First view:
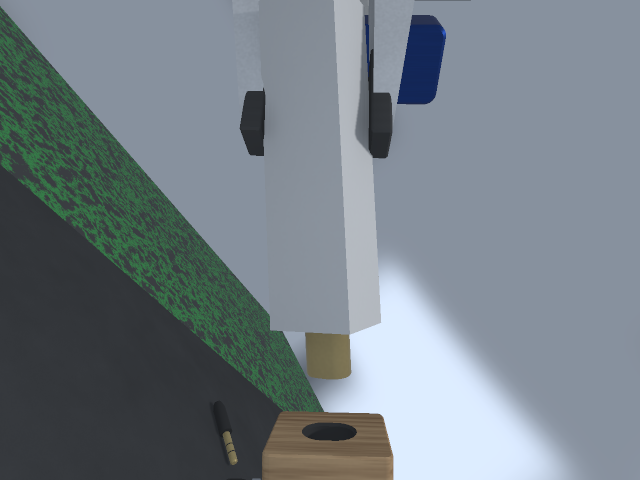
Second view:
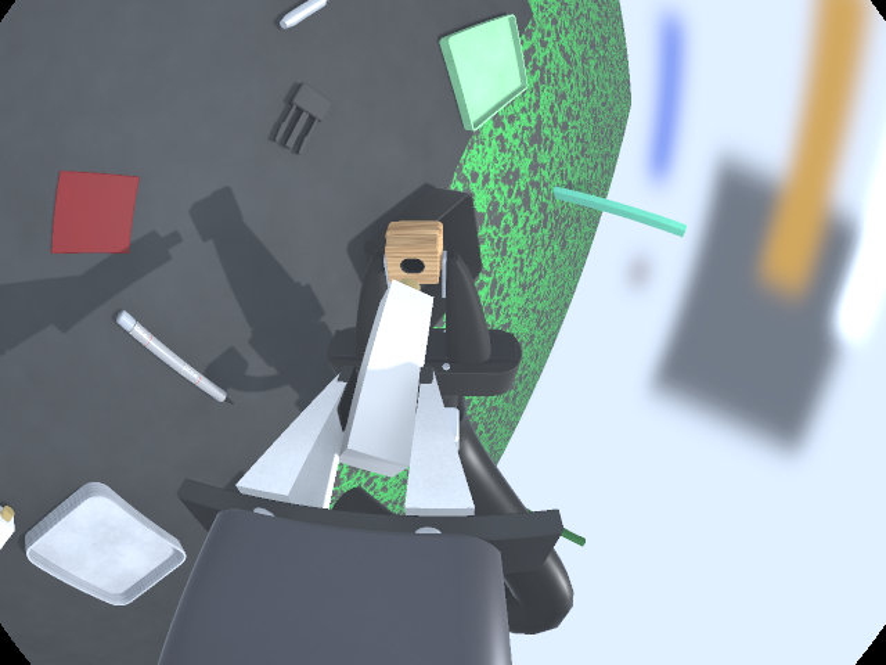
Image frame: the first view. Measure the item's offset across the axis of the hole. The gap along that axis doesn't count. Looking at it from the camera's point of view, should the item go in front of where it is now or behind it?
behind
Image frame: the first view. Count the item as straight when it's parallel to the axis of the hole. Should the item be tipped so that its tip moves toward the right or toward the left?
Its tip should move toward the left.
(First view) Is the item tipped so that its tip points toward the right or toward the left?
Its tip points toward the right.
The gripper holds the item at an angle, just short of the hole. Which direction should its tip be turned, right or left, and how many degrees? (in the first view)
Left, 3 degrees
